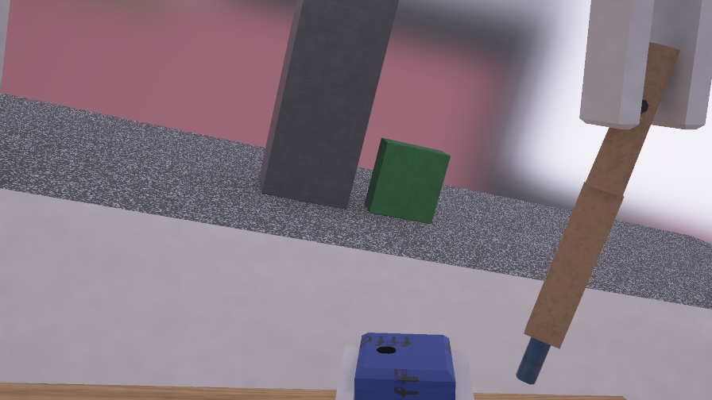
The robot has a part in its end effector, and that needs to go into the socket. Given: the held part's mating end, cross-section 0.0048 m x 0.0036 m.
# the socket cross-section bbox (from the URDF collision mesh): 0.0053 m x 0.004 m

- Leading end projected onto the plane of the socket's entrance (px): (525,382)
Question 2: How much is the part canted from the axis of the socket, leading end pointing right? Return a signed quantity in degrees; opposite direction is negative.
-17
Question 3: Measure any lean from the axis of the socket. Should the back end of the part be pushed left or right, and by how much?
Left, 17°
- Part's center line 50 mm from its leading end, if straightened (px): (537,174)
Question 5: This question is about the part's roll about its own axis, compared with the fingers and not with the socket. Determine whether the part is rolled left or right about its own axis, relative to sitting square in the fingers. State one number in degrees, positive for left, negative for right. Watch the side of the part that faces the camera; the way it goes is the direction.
+29
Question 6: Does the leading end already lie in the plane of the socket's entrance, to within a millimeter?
Yes
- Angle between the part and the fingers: 15°
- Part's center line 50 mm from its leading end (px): (605,184)
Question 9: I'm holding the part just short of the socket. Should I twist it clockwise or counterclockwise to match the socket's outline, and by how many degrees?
Counterclockwise, 16 degrees.
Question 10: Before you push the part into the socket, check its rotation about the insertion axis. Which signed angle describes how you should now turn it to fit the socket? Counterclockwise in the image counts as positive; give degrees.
+16°
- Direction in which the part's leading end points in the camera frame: [-0.28, 0.93, 0.25]
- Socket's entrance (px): (386,350)
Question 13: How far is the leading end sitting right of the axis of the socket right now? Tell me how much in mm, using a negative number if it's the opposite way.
+34.8
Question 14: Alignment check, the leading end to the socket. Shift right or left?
Left
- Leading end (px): (525,379)
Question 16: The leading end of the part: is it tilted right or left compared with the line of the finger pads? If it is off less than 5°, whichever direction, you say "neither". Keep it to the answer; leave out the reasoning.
Left
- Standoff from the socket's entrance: 0.8 mm
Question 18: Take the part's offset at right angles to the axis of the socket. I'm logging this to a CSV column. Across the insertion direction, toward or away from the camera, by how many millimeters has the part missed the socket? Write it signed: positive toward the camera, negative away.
11.1
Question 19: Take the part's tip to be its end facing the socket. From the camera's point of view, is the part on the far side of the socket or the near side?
The near side
